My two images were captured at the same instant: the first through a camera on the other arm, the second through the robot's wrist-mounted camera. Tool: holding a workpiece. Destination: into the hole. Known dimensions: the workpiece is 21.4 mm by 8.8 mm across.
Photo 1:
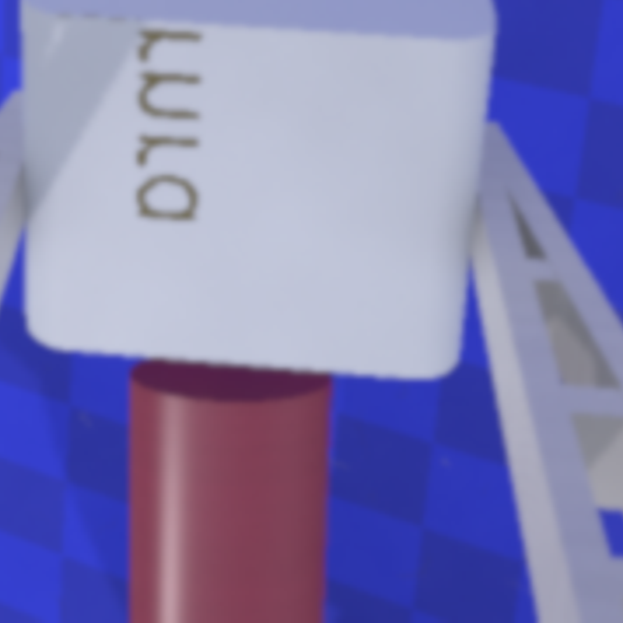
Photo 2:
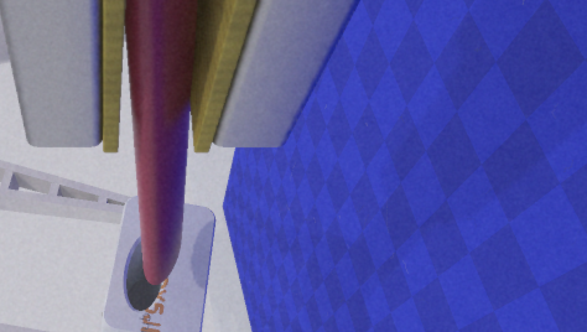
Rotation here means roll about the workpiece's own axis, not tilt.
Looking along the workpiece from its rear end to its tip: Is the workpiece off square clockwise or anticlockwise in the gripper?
Clockwise
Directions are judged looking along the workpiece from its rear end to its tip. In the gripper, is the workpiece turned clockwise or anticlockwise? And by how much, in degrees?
15 degrees clockwise
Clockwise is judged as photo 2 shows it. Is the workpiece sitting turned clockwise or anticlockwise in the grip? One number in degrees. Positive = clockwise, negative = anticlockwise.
15
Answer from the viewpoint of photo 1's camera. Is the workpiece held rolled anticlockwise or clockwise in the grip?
Anticlockwise
